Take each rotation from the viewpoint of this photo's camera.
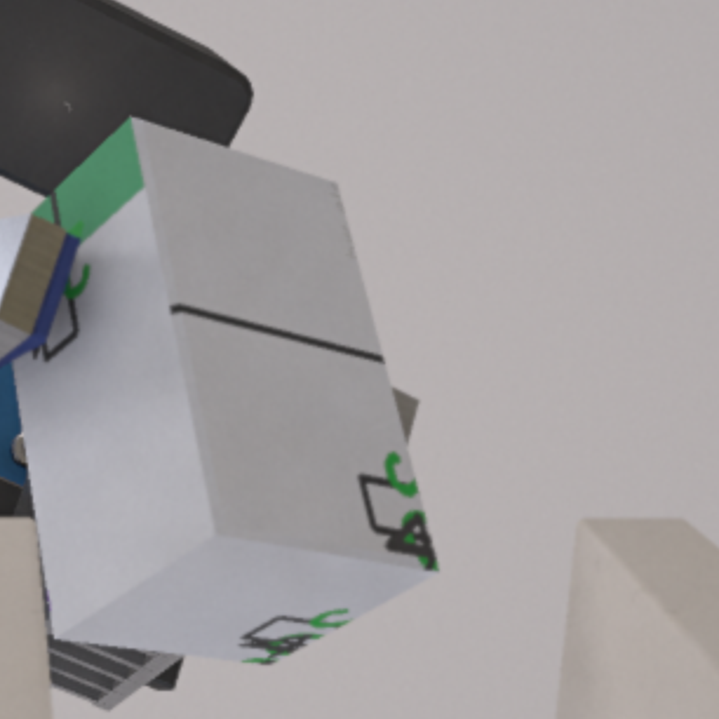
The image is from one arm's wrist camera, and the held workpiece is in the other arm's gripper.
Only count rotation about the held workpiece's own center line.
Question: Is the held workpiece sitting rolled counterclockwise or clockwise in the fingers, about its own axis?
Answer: Counterclockwise

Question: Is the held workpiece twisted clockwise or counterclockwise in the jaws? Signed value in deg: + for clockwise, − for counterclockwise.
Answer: -19.3

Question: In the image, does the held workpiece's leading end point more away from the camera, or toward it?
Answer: Toward
